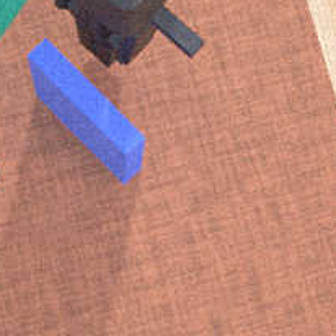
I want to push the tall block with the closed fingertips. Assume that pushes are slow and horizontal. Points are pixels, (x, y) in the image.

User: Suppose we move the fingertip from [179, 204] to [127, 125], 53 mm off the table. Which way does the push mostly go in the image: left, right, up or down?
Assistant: up

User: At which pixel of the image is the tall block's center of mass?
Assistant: [87, 115]

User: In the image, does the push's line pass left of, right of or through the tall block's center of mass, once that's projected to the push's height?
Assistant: Right of it

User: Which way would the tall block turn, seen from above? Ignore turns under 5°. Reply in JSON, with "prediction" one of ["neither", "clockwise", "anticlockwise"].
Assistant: {"prediction": "anticlockwise"}
